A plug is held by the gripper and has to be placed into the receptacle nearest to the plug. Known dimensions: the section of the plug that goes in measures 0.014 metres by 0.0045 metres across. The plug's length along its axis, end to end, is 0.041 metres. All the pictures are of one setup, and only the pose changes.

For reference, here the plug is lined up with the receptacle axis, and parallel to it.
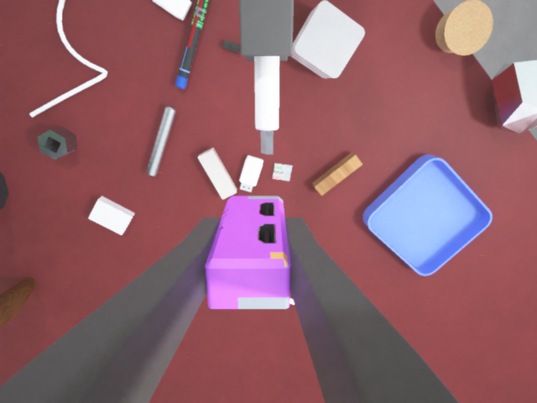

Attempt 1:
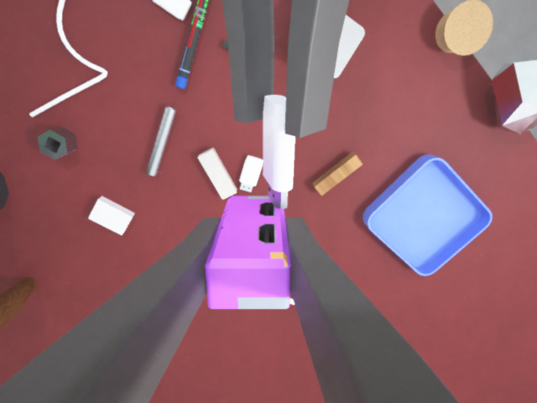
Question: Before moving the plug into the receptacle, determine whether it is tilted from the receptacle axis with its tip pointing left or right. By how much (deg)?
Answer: left, 1°

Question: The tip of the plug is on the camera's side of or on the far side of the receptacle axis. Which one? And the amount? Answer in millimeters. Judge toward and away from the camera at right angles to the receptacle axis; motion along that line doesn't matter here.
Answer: far side, 4.9 mm

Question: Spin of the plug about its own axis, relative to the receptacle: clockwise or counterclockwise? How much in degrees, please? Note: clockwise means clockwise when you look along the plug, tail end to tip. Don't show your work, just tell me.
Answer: counterclockwise, 16°

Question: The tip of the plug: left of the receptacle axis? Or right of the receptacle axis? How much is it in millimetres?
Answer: right, 3.8 mm

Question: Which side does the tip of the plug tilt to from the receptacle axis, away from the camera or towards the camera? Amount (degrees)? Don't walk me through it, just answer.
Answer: away, 8°

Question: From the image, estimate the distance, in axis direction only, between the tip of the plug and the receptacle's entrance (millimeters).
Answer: 1.5 mm
